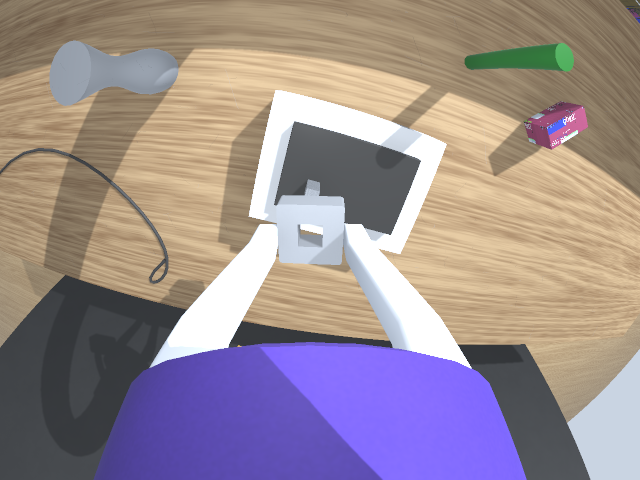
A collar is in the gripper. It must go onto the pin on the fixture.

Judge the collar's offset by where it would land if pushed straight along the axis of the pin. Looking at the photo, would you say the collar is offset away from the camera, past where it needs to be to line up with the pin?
No

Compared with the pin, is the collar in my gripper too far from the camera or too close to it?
It's too close to the camera.

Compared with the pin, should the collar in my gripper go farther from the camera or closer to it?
It should go farther from the camera.

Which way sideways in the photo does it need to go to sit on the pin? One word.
left

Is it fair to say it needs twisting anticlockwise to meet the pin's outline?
No

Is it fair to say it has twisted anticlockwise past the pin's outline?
Yes
